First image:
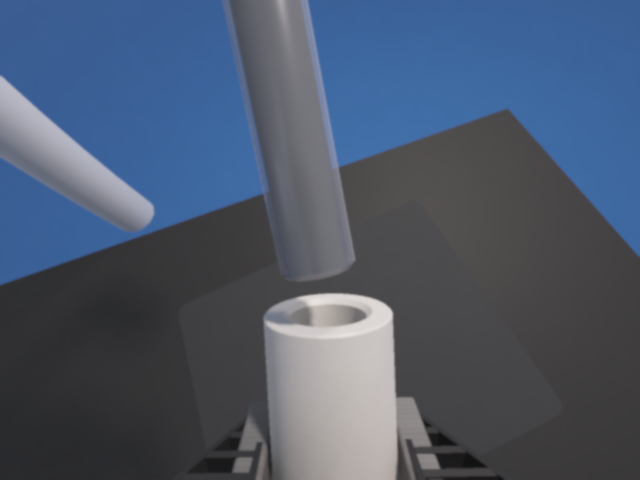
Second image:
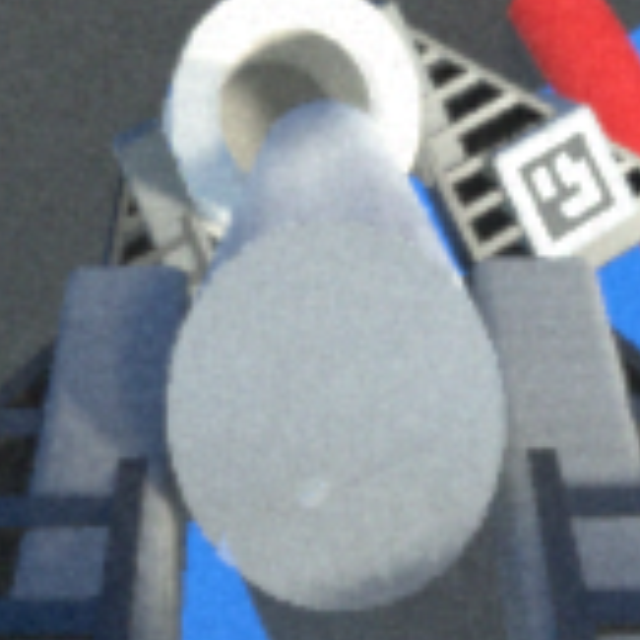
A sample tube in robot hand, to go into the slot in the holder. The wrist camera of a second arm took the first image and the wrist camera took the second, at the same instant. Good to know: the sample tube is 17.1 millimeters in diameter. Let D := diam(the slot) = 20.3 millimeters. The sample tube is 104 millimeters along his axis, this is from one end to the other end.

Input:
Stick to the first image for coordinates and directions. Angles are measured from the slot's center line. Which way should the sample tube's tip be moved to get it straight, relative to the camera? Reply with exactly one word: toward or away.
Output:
toward
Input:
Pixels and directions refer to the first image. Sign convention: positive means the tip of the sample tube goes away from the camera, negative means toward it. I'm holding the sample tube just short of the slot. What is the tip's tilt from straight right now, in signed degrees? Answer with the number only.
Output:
4
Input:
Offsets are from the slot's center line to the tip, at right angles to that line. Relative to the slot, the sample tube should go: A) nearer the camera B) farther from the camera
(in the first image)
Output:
B
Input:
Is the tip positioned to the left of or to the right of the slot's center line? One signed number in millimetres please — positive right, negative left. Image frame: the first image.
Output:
-1.6
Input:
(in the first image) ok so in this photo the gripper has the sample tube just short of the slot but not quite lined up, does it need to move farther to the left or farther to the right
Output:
farther to the right
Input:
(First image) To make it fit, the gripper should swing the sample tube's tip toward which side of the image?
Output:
Left
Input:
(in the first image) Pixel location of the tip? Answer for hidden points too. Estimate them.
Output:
[318, 269]
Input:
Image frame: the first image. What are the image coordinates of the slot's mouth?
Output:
[327, 310]
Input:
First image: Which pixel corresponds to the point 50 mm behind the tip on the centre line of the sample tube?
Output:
[272, 40]
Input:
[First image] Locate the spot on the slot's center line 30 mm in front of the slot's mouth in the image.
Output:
[321, 195]
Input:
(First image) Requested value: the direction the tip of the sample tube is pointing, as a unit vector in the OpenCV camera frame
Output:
[0.19, 0.98, 0.11]
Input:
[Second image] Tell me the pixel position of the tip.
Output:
[326, 176]
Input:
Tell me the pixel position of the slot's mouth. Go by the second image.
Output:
[295, 106]
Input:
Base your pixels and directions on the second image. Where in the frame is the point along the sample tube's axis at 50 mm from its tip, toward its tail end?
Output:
[328, 241]
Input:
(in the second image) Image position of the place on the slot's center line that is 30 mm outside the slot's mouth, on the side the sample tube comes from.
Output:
[317, 87]
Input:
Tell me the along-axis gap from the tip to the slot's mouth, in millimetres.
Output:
12.3 mm
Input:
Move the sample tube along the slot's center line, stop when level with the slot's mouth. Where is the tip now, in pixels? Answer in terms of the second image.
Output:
[316, 179]
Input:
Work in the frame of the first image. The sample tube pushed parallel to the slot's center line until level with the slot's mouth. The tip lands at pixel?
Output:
[321, 323]
